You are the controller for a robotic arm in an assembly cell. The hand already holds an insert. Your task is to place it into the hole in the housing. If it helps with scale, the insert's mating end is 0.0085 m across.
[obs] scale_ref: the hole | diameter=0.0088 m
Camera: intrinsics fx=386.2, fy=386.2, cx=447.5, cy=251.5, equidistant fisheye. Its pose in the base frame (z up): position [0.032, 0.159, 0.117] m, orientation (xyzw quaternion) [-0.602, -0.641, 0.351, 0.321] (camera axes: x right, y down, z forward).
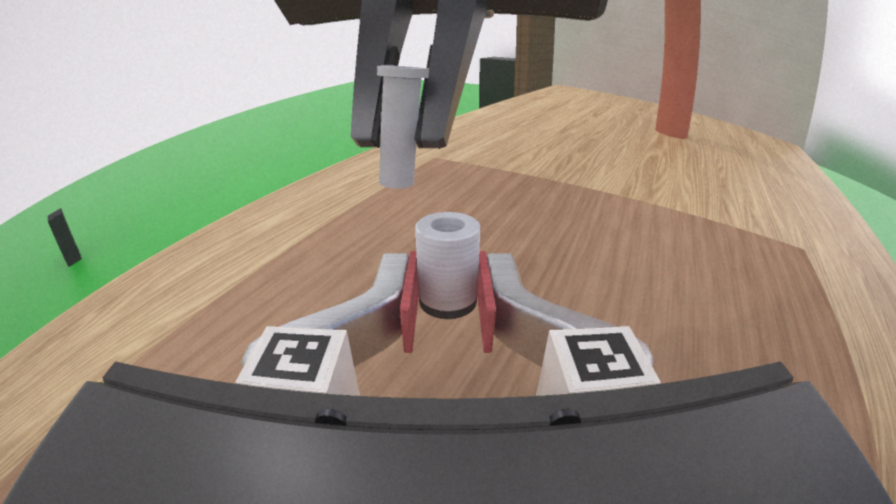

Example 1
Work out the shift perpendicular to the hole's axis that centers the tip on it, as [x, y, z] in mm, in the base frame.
[-0.2, 12.6, -0.1]

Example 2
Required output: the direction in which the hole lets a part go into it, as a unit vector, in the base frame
[0.07, 0.00, -1.00]

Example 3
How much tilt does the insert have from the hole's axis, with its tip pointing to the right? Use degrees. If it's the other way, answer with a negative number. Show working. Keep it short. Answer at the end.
Tip at x=396, y=182
20 mm back along its center line: x=400, y=101
If it were straight, that would be at x=392, y=101
The difference has a component of 8.5 px to the right
At about 4.36 px/mm, that's 8.5 / 4.36 = 1.9 mm
Its back end leans asin(1.9 / 20) = 5° that way, so its tip points to the left
Final answer: -5

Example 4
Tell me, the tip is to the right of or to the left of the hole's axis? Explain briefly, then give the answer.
Tip at x=396, y=182, hole at x=447, y=224
Gap along the axis ≈ 11.1 mm
Pushed straight in, it lands at x=398, y=223
Its miss has a component of 48.9 px to the left
Scale that way ≈ 3.92 px/mm
Offset = 48.9 / 3.92 = 12.5 mm
Final answer: left

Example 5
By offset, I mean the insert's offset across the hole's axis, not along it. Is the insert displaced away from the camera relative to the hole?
Yes

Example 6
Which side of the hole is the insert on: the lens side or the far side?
the far side
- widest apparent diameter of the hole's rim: 35 px
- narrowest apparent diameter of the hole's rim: 15 px
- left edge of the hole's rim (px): x=430, y=224
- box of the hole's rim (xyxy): [430, 217, 465, 232]
